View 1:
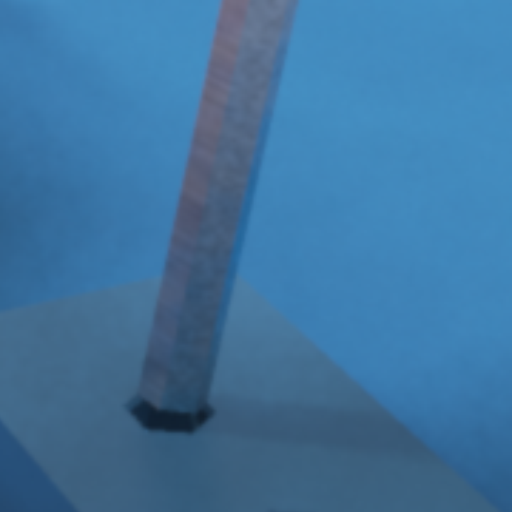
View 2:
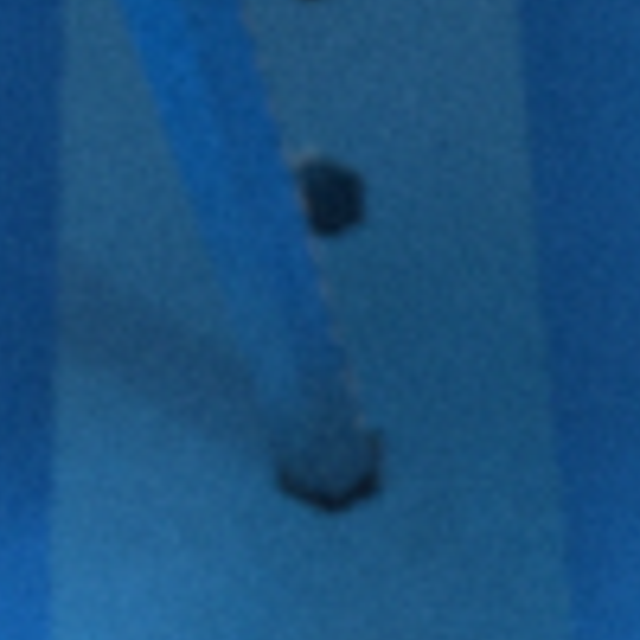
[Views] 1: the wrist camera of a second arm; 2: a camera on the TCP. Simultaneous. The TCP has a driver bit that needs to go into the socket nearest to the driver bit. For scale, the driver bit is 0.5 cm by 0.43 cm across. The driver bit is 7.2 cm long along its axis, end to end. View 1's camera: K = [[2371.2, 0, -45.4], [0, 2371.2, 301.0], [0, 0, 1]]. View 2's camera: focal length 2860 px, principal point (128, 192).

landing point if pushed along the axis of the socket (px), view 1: (170, 408)
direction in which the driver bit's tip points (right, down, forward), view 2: [0.19, 0.49, 0.85]
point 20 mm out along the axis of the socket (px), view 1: (190, 153)
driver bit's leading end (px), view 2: (328, 456)
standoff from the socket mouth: 1 mm
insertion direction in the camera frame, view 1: [-0.02, 0.86, 0.51]
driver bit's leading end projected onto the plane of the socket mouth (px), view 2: (328, 461)
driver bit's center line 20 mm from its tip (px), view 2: (269, 269)
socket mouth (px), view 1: (170, 409)
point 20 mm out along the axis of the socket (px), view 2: (354, 244)
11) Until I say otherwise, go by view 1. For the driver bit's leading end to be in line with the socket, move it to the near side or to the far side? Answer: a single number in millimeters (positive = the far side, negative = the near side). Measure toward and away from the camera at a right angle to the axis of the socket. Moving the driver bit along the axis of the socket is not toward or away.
0
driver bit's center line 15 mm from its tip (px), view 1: (215, 201)
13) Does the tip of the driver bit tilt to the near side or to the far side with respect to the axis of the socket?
near side
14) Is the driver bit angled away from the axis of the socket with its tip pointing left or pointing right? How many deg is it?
7 degrees left
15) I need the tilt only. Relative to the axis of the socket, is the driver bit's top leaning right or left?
right
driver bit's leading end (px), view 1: (171, 401)
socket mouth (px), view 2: (330, 461)
